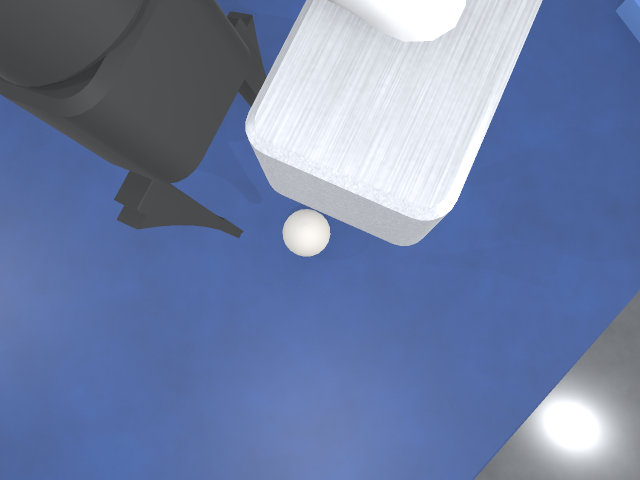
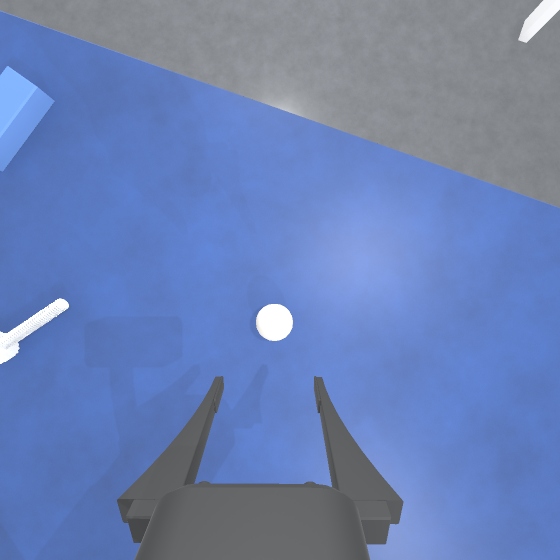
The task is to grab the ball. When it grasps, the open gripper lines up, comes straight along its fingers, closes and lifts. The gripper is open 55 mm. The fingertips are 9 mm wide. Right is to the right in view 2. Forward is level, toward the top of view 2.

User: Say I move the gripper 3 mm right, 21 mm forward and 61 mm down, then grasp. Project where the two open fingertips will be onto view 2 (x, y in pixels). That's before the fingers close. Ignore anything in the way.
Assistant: [242, 331] and [308, 331]

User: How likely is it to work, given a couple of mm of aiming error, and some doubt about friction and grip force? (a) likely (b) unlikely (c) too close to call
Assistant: b
